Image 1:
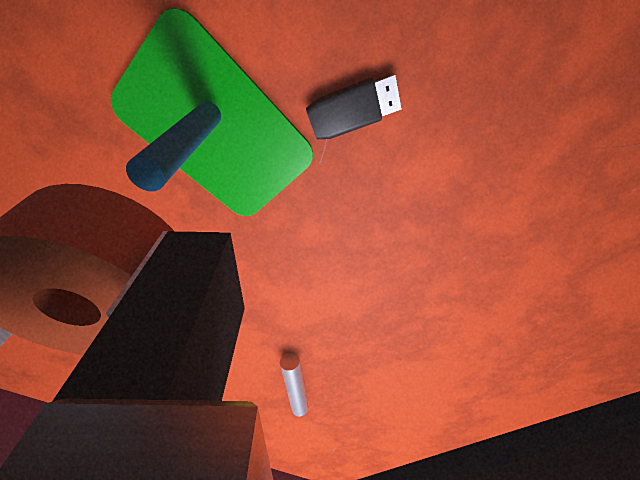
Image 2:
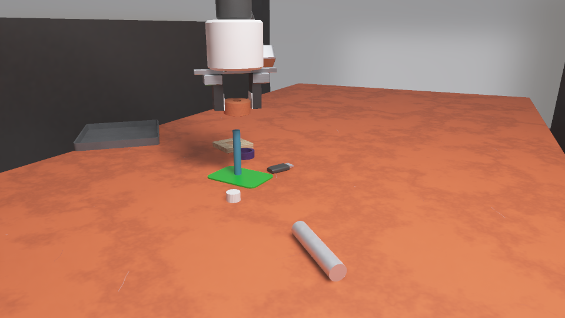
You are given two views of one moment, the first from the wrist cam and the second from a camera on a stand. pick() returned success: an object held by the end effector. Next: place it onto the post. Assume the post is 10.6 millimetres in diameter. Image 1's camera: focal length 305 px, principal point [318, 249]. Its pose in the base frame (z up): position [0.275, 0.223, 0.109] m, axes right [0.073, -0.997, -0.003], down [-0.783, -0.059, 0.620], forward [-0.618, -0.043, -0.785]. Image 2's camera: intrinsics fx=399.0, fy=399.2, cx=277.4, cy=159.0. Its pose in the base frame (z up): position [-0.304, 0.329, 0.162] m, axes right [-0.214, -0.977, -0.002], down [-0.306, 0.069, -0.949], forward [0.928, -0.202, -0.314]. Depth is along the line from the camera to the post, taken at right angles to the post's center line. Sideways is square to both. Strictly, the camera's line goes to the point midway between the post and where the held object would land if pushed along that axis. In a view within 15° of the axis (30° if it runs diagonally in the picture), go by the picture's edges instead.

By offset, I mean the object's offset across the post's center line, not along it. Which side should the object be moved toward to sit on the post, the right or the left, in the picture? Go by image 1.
left
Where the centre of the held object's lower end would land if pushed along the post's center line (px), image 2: [237, 131]
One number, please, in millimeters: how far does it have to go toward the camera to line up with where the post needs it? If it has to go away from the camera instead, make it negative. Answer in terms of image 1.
+4.5 mm
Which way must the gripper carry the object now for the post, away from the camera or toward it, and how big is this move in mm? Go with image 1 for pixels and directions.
Toward the camera, 4.5 mm.
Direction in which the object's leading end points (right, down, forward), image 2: [-0.03, 0.93, 0.35]
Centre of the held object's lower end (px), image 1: [110, 251]
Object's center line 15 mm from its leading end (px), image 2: [237, 102]
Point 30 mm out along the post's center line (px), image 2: [235, 108]
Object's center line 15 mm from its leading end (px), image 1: [73, 301]
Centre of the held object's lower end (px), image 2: [237, 113]
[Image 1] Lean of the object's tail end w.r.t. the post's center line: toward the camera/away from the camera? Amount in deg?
Away, 1°
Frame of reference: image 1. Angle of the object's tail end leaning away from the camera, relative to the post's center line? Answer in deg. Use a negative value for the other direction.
1
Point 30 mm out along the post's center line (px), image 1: [81, 236]
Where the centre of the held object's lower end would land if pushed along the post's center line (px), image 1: [155, 198]
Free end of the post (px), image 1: [145, 174]
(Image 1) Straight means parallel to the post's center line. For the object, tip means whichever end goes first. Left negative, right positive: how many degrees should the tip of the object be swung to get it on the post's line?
3°
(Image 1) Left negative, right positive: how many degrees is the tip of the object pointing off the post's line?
-3°
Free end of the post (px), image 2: [236, 130]
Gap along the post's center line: 2.56 cm
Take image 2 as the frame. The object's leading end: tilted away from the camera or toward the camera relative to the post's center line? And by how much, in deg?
Away, 3°
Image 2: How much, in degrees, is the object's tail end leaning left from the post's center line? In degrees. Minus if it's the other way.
-2
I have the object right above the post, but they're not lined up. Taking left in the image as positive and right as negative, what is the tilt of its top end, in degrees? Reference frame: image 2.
-2°
